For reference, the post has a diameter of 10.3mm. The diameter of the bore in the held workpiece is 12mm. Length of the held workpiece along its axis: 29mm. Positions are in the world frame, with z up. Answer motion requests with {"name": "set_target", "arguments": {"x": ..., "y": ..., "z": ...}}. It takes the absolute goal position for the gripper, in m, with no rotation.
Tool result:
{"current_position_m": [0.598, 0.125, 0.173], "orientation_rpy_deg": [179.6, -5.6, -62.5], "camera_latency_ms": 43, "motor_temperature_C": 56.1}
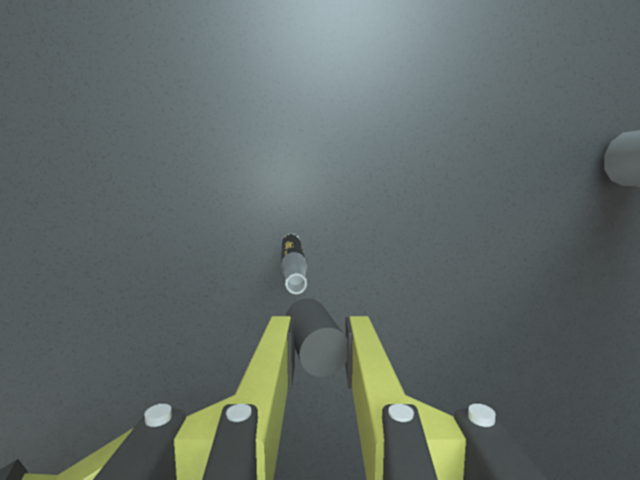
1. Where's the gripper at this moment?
[0.598, 0.125, 0.173]

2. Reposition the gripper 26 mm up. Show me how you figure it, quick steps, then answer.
Now at [0.598, 0.125, 0.173]
Move by [0.000, 0.000, 0.026]
x: 0.598 + 0.000 = 0.598
y: 0.125 + 0.000 = 0.125
z: 0.173 + 0.026 = 0.199
So: {"name": "set_target", "arguments": {"x": 0.598, "y": 0.125, "z": 0.199}}
